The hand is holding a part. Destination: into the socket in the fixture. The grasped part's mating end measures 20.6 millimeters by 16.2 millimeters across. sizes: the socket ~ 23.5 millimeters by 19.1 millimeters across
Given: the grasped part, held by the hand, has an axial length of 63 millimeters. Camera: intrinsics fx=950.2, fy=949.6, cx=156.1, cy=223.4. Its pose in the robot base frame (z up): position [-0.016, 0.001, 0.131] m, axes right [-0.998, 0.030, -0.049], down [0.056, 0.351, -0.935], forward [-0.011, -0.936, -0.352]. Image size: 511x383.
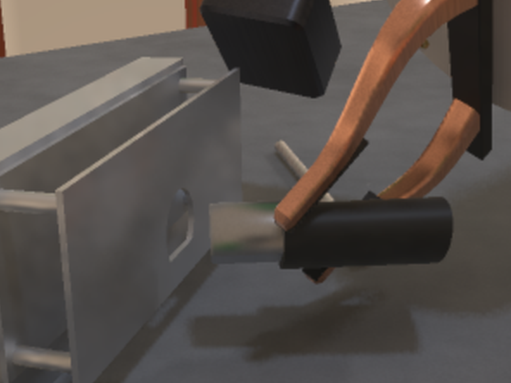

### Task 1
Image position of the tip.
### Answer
[210, 240]

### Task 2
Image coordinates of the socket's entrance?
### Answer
[180, 227]

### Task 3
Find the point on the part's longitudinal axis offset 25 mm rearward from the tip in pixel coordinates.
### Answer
[299, 236]

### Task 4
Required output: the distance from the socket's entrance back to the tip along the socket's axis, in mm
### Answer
12.9

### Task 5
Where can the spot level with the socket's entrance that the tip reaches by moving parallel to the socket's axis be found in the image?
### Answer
[168, 235]

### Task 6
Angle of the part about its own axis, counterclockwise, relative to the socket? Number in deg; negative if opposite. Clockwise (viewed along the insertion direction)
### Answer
-30

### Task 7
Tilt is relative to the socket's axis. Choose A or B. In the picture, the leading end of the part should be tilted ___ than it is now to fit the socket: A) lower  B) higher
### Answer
B

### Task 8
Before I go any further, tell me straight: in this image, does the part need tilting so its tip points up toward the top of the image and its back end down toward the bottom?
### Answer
Yes

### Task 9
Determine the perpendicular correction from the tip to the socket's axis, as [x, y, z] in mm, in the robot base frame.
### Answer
[-4.1, -9.4, -1.2]

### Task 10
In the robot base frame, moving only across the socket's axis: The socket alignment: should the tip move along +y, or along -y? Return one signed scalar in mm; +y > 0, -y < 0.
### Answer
-9.4

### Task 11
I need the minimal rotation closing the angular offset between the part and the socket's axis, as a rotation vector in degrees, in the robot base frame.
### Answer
[0, -1, -19]

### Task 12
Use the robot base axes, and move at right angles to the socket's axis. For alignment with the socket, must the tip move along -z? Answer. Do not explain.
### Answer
Yes

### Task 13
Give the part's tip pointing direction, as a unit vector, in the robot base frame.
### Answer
[1.00, -0.08, -0.02]

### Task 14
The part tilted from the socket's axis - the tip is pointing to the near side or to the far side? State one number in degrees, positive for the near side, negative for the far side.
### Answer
17

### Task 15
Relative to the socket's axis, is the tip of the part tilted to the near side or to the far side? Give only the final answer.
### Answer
Near side

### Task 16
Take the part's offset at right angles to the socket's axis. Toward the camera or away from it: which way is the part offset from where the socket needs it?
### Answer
Toward
